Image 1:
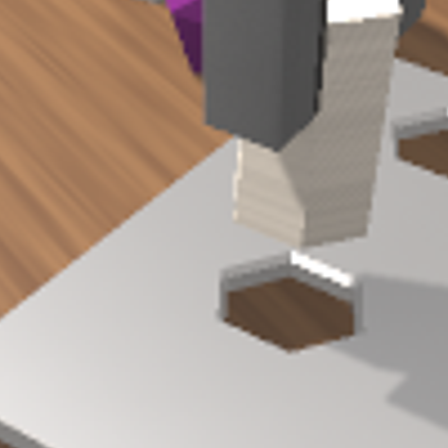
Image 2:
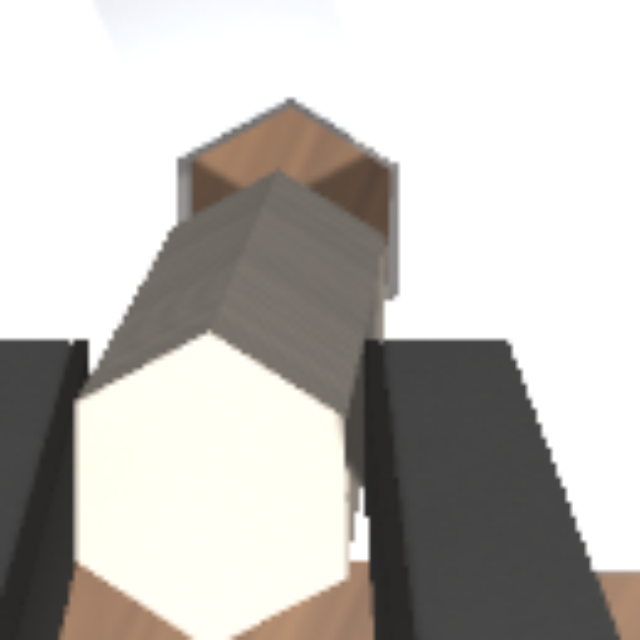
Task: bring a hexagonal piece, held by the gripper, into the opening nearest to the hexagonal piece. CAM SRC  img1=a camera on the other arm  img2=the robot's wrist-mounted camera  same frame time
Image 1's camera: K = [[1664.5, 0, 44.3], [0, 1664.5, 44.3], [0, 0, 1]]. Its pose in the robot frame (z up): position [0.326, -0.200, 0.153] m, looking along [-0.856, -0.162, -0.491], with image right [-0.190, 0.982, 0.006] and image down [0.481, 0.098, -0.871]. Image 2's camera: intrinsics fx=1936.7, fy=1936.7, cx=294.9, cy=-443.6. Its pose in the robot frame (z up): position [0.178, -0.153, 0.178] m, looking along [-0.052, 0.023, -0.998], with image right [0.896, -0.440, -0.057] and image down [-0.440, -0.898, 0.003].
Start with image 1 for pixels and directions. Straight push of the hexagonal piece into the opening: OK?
No. Tilt the hexagonal piece's rear end 4° closer to the camera, pivoting on its leading end. Then guide it straight in.
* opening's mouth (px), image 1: (291, 300)
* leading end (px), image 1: (299, 209)
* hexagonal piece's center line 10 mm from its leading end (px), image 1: (308, 142)
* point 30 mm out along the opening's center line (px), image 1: (309, 111)
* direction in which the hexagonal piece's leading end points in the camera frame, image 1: [-0.05, 0.90, 0.44]
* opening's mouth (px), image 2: (288, 227)
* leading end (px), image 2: (278, 294)
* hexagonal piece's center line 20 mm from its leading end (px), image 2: (238, 408)
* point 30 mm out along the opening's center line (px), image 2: (262, 375)
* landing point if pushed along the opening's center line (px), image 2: (289, 227)
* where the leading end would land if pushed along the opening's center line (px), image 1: (290, 300)
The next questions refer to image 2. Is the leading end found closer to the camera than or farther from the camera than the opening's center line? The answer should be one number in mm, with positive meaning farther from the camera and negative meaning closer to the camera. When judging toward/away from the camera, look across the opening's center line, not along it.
0.0
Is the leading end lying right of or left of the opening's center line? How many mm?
0.1 mm right
